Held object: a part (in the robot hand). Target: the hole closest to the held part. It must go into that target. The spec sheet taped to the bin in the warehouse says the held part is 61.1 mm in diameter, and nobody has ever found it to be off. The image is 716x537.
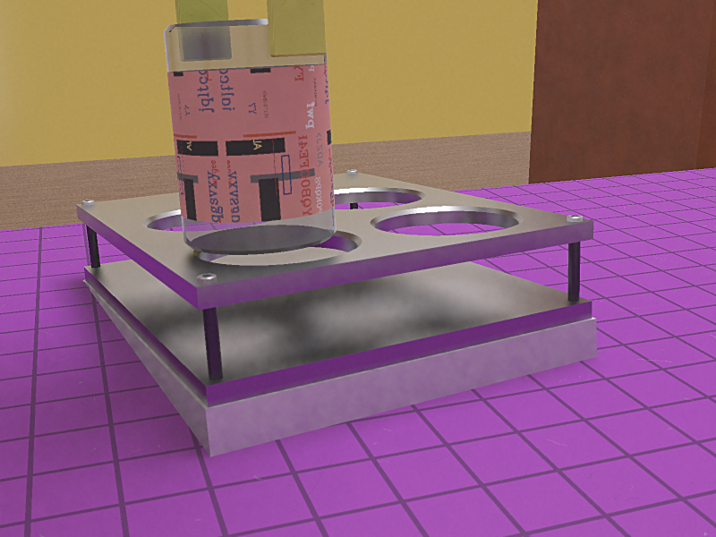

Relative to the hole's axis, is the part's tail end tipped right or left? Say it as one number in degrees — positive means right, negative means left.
0

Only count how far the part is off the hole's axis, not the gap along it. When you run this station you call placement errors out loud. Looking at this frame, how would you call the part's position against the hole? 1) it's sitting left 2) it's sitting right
1

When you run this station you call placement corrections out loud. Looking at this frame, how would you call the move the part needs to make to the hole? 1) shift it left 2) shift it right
2

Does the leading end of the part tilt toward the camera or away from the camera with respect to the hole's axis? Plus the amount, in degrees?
0°

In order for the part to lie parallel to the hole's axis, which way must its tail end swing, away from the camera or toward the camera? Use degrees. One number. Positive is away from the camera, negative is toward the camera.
0

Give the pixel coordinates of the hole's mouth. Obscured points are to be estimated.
[278, 245]

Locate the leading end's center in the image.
[260, 238]

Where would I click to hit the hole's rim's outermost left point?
[198, 250]

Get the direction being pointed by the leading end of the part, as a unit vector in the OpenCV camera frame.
[0.05, 0.97, 0.24]

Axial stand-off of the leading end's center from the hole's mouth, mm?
2.2 mm

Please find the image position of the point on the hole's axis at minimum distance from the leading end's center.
[278, 239]

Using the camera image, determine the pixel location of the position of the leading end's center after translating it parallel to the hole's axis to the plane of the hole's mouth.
[261, 244]

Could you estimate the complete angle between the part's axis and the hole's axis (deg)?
0
